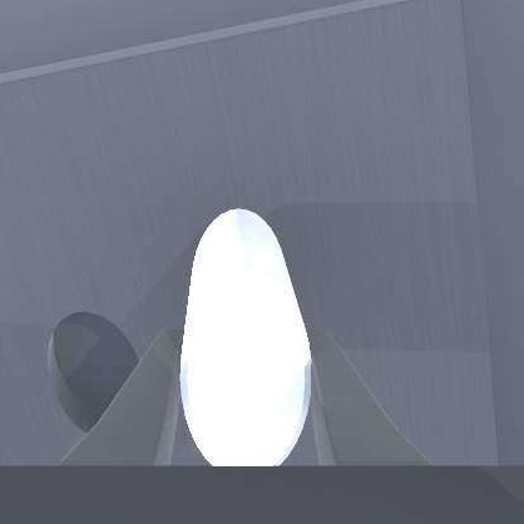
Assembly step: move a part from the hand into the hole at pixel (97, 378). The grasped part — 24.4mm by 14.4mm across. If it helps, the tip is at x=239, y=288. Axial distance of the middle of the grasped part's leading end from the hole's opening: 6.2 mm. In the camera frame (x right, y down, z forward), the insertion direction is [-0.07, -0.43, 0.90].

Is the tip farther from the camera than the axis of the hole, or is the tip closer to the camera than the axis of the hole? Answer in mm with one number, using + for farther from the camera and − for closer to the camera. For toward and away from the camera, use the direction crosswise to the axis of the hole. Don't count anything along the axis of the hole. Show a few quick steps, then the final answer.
Tip at x=239, y=288, hole at x=97, y=378
Gap along the axis ≈ 6.2 mm
Pushed straight in, it lands at x=236, y=270
Its miss has a component of 109.9 px closer to the camera
Scale that way ≈ 5.53 px/mm
Offset = 109.9 / 5.53 = 19.9 mm
=> -19.9
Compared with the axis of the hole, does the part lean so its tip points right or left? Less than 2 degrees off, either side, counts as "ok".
right
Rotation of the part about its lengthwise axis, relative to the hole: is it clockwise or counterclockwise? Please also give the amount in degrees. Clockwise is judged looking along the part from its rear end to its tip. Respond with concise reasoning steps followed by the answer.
Across its tip, its midline runs from x=197, y=288 to x=281, y=287
Matched to the hole, that would run from x=198, y=296 to x=280, y=280
So it's rolled about 11° clockwise
=> 11 degrees clockwise
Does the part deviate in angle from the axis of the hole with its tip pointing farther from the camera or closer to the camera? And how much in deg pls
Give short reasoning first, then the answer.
If it were straight, the part would be seen about 26° from end-on
It's seen about 15° from end-on
Its rear end leans 26 - 15 = 11° closer to the camera, so its tip points farther from the camera
=> 11 degrees farther
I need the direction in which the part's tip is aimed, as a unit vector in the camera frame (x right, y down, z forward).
[-0.03, -0.25, 0.97]
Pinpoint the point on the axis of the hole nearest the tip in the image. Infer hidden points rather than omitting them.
x=94, y=399
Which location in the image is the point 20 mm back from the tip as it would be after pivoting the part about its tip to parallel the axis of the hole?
x=248, y=355
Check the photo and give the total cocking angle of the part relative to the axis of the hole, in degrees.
11
